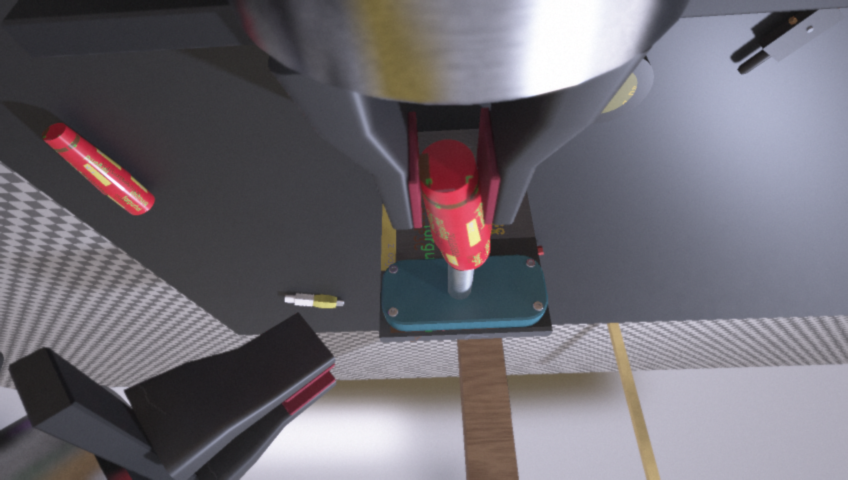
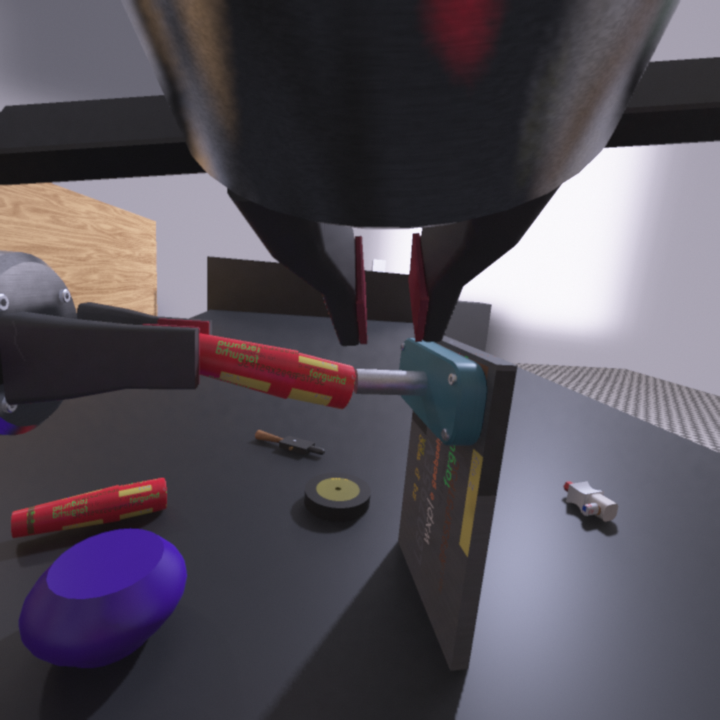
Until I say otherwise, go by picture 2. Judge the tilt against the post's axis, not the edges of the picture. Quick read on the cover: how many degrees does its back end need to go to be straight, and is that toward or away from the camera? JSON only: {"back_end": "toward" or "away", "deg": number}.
{"back_end": "away", "deg": 10.3}
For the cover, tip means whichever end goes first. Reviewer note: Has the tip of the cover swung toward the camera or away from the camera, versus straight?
The tip has swung 10.3° away from the camera.
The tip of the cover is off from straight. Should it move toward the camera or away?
toward
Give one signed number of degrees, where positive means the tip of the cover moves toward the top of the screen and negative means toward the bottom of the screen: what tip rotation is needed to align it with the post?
10.7
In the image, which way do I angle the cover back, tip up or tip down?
Tip up
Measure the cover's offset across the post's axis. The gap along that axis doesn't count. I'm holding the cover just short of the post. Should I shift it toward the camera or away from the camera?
I should shift it toward the camera.
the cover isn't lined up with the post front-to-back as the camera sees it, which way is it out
back, away from the camera
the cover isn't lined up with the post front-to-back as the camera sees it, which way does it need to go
forward, toward the camera
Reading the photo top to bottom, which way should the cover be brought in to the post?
Toward the top
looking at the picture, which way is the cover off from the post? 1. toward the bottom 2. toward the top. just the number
1
